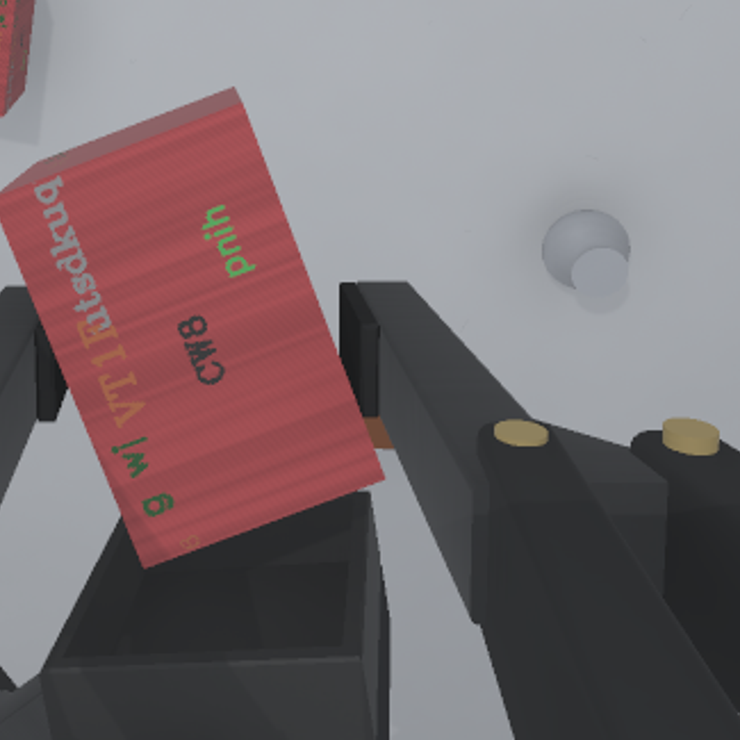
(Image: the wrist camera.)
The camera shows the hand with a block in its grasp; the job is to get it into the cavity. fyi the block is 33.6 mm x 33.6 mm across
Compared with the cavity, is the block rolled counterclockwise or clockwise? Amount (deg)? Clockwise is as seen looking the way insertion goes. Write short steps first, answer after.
Across its tip, its midline runs from (151, 507) to (365, 428)
Matched to the cavity, that would run from (154, 496) to (367, 437)
So it's rolled about 11° counterclockwise
Final answer: counterclockwise, 11°
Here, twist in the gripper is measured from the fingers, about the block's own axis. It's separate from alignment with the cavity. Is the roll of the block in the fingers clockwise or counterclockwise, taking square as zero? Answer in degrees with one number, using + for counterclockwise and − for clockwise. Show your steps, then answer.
Across its tip, its midline runs from (151, 507) to (365, 428)
Square in the fingers, that would run from (151, 507) to (365, 427)
So it's rolled about 0°
Final answer: 0
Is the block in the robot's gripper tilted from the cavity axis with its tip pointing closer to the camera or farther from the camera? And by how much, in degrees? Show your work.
If it were straight, the block would be seen about 65° from end-on
It's seen about 66° from end-on
Its tail end leans 66 - 65 = 1° farther from the camera, so its tip points closer to the camera
Final answer: closer, 1°
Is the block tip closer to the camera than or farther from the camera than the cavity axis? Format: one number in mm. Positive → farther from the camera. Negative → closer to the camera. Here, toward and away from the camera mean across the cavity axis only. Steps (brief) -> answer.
Tip at (258, 468), cavity at (222, 569)
Gap along the axis ≈ 12.1 mm
Pushed straight in, it lands at (271, 545)
Its miss has a component of 15.0 px farther from the camera
Scale that way ≈ 3.67 px/mm
Offset = 15.0 / 3.67 = 4.1 mm
Final answer: 4.1
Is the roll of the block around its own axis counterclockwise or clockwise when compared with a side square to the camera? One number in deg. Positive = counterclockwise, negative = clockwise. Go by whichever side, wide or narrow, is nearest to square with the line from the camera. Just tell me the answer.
-7
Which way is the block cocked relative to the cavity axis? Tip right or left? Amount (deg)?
right, 11°
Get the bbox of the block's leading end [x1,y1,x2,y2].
[144, 386, 386, 569]
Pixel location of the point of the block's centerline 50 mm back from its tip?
(132, 151)
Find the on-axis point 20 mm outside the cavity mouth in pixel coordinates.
(199, 437)
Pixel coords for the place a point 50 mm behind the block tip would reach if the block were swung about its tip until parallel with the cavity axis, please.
(201, 133)
